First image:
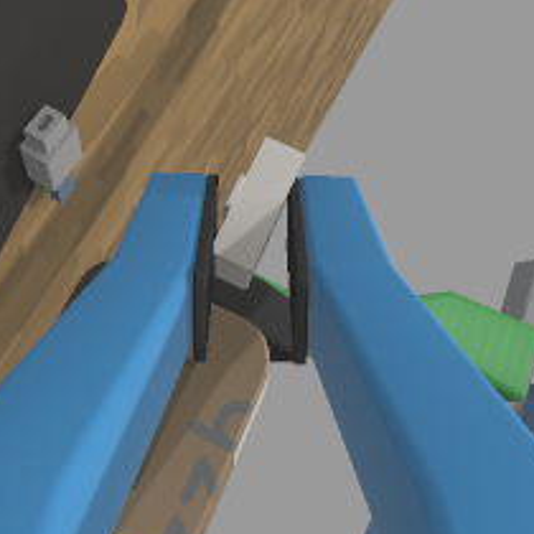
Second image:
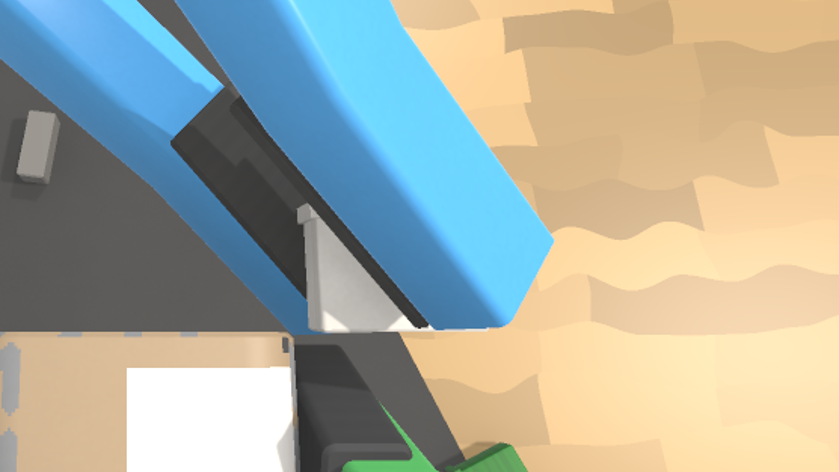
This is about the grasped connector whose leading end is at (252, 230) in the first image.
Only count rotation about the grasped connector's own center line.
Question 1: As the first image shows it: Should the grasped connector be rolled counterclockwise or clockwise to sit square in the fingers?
Counterclockwise

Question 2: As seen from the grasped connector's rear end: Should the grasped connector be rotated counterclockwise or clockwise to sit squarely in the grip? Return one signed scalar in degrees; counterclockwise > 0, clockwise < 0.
24

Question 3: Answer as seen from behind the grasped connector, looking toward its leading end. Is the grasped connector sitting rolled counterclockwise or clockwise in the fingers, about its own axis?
Clockwise

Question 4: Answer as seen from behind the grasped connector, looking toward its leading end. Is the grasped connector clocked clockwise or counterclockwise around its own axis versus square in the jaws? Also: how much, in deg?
Clockwise, 24°
